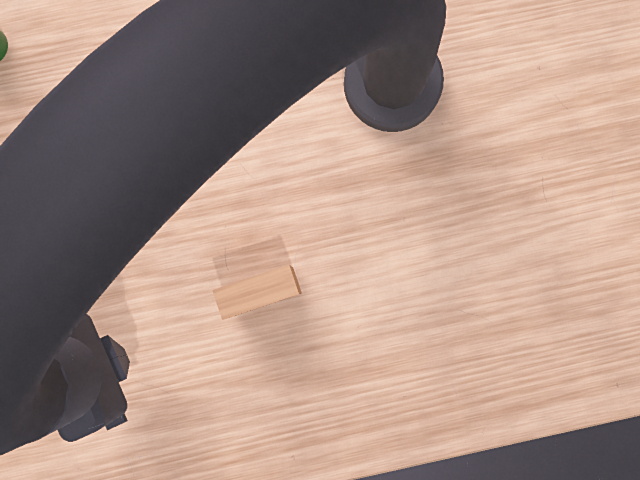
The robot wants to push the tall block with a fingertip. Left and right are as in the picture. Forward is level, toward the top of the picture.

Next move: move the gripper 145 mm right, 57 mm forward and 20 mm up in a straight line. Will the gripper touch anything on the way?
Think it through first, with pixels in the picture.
Path of the gripper's tip: (119, 358) to (292, 290)
Height above the table: 46 mm to 65 mm
After 87 mm, a finger hits the tall block at (222, 319).
Answer: Yes.
